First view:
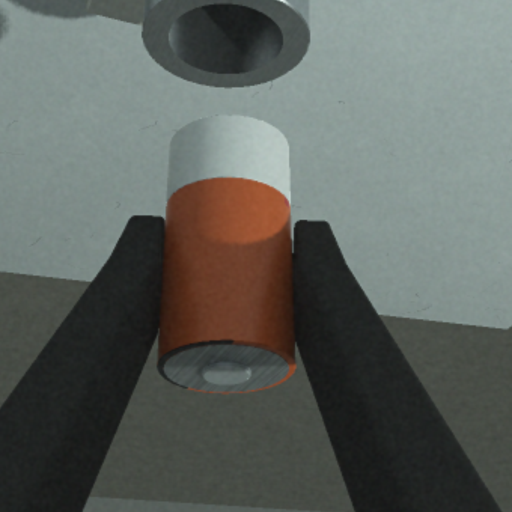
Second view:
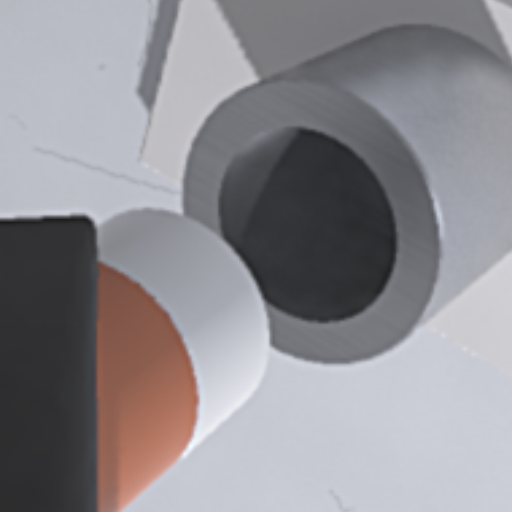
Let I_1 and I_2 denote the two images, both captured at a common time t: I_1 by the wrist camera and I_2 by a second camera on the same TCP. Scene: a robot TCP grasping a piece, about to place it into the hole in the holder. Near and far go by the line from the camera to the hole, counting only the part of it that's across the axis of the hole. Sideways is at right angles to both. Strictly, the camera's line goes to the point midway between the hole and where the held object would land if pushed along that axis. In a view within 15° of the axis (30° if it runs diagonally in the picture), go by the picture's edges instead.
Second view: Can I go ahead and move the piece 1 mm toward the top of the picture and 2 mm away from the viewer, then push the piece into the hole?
Not yet. That move goes the wrong way. Tilt the piece's back end 3° toward the top of the picture, pivoting on its tip. Move the piece 1 mm toward the top of the picture and 2 mm toward the viewer. Then guide it straight in.
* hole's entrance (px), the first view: [226, 40]
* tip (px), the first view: [229, 148]
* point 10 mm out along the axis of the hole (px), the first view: [224, 75]
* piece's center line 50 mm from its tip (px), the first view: [226, 369]
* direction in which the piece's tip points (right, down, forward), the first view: [-0.02, -0.81, 0.59]
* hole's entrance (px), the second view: [304, 226]
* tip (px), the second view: [170, 314]
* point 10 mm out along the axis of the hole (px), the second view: [264, 251]
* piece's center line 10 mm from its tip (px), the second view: [122, 349]
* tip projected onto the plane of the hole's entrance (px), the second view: [295, 236]
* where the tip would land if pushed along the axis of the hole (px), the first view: [232, 44]
